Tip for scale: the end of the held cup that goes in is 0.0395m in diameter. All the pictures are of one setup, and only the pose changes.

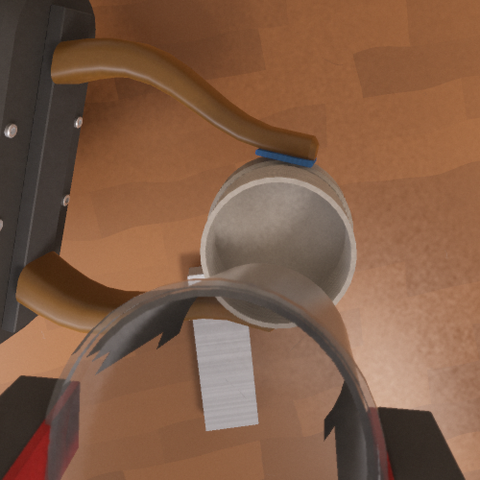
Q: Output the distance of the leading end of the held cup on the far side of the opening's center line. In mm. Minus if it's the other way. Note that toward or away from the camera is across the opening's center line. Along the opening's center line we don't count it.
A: 5.9

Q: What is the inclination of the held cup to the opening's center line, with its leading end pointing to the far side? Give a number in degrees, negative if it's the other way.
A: 13

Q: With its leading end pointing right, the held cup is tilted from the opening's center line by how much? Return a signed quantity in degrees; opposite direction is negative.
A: 6

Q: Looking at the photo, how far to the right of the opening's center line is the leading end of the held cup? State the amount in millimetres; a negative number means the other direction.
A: -2.0
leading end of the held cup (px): (260, 354)
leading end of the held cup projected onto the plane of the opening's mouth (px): (269, 271)

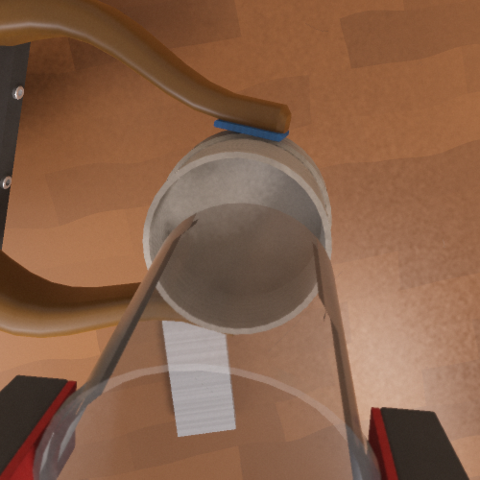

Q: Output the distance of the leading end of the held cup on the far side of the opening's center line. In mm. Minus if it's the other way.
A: 0.6

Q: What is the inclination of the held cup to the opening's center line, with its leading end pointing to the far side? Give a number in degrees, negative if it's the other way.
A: -10

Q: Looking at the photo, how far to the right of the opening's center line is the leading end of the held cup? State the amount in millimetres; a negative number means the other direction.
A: 3.9
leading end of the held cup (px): (243, 285)
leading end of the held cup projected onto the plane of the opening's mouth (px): (251, 251)

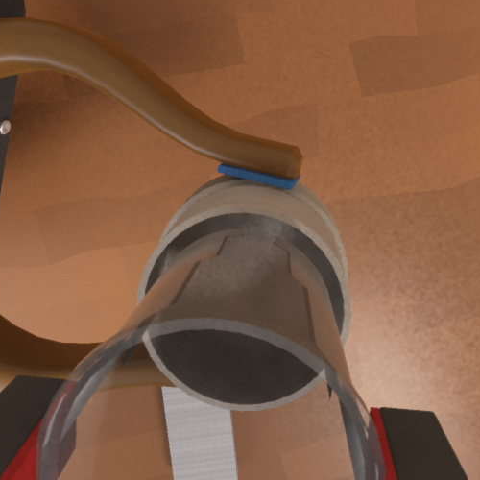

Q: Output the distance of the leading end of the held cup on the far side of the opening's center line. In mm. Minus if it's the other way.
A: 0.0

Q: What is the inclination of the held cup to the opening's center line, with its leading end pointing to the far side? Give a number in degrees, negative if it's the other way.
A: 0

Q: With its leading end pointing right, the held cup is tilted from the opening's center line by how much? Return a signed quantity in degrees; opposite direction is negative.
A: 0

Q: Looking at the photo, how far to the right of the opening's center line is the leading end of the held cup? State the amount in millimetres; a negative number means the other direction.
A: 0.0
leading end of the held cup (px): (242, 315)
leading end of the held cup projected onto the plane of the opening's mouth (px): (243, 310)

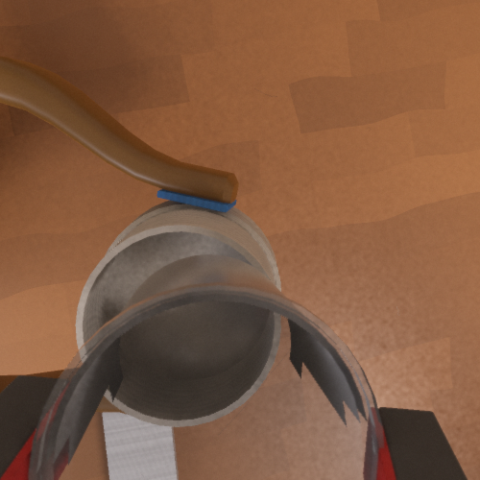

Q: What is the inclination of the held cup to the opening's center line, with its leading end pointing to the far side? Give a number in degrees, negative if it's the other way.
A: 7

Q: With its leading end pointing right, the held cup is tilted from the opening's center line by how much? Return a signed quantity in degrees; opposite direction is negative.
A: -4

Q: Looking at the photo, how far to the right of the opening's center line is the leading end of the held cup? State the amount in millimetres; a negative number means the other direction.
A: 7.1
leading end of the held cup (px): (206, 344)
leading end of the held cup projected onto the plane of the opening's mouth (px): (209, 328)
